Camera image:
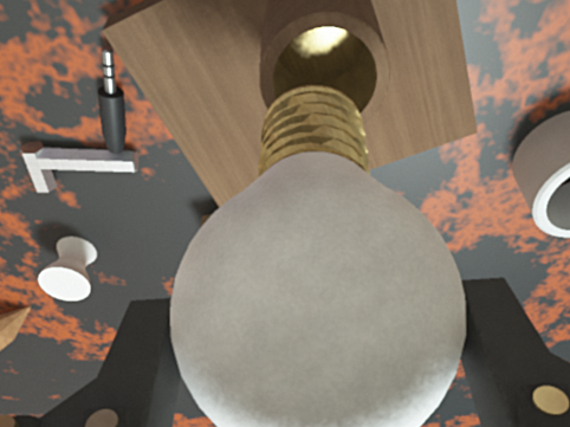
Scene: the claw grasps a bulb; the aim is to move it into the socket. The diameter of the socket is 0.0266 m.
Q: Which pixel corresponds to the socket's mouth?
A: (324, 82)
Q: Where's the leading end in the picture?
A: (312, 129)
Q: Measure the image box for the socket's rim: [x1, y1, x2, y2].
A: [272, 27, 376, 128]
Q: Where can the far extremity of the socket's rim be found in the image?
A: (328, 128)
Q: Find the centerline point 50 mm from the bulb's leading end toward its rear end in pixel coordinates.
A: (315, 284)
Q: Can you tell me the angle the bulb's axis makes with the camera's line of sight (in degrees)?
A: 35 degrees
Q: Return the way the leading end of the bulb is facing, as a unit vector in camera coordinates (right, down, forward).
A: [0.01, -0.80, 0.60]
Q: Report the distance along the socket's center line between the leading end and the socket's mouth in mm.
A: 11 mm
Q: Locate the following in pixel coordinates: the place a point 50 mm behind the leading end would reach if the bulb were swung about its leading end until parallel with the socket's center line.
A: (323, 273)
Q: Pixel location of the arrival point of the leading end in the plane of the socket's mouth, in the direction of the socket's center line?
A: (310, 107)
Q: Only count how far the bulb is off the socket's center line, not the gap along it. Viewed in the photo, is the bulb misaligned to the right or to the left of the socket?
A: Left
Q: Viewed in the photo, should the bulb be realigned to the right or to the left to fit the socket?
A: Right
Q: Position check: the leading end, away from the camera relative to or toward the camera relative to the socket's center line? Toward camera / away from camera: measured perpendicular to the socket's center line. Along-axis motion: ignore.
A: away
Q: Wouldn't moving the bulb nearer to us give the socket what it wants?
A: Yes
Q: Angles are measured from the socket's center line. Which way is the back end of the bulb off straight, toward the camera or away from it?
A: Away from the camera, by 3°.
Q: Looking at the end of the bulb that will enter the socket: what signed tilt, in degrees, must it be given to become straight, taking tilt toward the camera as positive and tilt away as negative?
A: -3°
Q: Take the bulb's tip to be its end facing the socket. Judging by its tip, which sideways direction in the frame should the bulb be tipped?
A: Left
